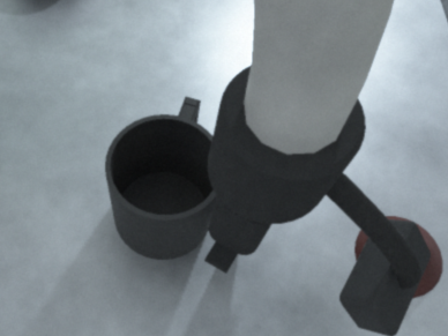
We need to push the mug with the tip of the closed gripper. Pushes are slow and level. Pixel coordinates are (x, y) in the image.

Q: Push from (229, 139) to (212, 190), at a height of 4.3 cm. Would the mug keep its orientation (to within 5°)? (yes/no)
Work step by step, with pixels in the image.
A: In the image, it goes mostly down.
The center of mass is at (165, 188). Projected to the push's height, it's at (166, 183).
The push's line passes right of the center of mass.
Pushing down, right of the center of mass, turns it clockwise.
Answer: no
